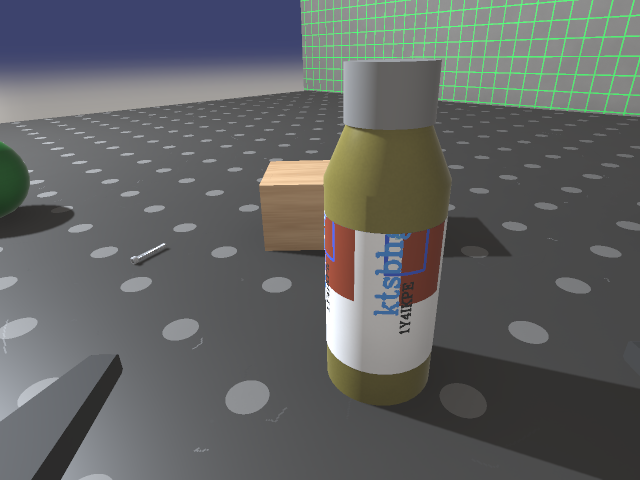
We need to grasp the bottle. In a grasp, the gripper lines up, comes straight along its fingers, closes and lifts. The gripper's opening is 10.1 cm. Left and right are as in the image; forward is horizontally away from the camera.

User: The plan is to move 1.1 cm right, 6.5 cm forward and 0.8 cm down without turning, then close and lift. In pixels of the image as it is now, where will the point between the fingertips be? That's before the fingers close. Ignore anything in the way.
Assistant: (380, 247)

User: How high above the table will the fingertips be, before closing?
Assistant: 5.4 cm

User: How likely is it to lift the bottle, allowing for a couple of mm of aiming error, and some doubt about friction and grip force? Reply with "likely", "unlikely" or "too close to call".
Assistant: likely
